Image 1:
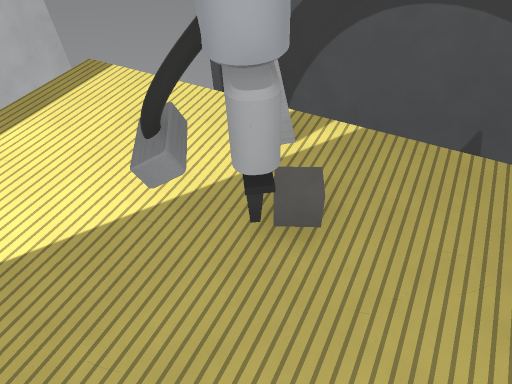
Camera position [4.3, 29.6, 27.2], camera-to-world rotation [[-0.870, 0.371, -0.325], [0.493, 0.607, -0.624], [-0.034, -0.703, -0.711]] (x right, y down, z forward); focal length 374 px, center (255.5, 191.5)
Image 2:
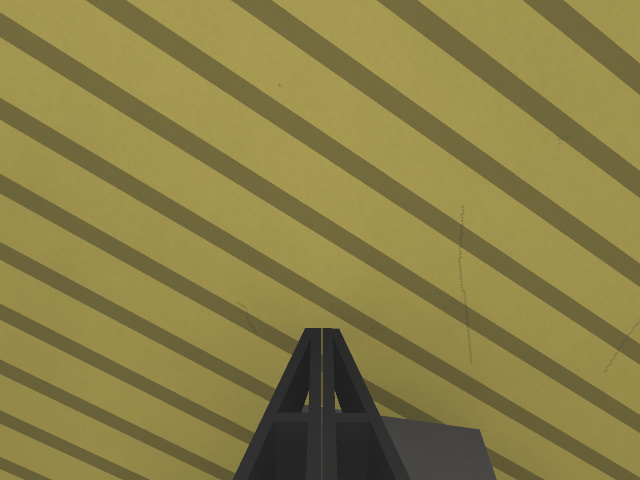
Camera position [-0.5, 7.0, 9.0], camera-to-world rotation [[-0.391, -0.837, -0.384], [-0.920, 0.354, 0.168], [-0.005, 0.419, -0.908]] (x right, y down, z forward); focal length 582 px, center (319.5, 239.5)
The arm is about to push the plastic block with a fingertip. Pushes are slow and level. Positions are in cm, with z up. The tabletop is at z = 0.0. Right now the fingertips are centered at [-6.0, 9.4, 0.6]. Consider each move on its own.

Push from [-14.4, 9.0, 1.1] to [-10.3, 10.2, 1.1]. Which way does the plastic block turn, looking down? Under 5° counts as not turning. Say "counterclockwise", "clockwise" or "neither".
clockwise

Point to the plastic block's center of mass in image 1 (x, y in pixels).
[297, 196]

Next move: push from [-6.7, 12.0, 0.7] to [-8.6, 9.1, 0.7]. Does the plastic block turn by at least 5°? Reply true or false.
true

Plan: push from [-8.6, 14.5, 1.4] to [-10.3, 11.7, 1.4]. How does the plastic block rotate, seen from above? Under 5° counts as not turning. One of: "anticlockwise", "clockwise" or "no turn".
anticlockwise

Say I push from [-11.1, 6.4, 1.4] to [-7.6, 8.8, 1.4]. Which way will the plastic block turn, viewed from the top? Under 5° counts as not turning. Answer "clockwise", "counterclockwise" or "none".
counterclockwise

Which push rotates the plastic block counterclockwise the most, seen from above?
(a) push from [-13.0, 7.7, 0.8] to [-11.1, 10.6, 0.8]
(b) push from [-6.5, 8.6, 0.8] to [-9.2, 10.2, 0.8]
(b)

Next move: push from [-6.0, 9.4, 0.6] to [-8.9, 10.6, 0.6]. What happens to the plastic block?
It slides, and turns counterclockwise by about 15° (seen from above).

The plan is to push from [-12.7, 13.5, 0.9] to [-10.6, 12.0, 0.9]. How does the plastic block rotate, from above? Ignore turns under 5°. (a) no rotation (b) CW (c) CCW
b
